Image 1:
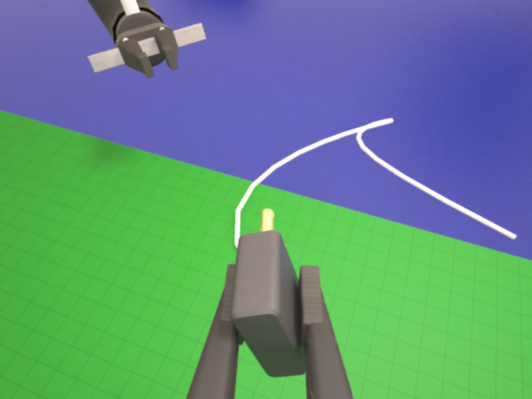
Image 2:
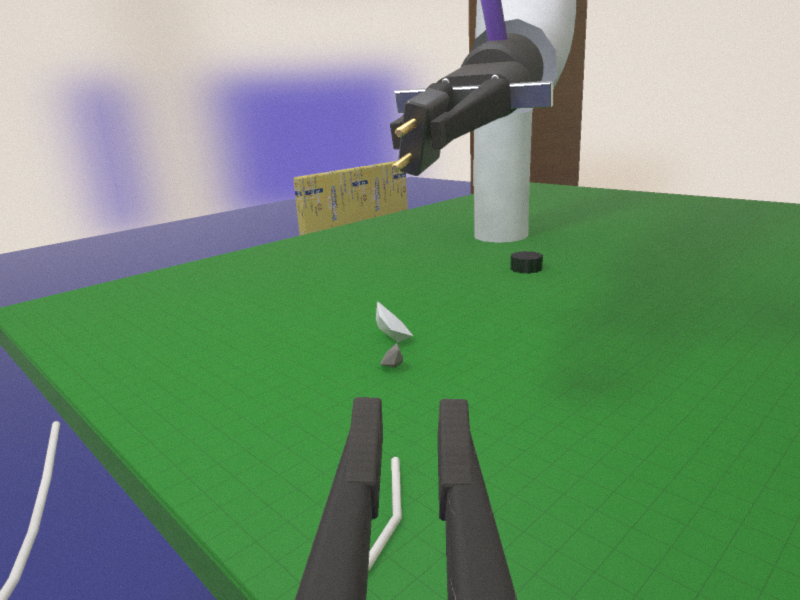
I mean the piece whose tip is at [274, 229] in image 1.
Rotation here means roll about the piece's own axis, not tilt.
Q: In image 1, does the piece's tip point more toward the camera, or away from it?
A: away
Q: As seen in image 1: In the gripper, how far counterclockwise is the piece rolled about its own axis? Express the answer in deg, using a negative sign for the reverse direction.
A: +16
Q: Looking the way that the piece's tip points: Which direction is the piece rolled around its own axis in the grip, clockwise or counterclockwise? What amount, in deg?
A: 16° counterclockwise
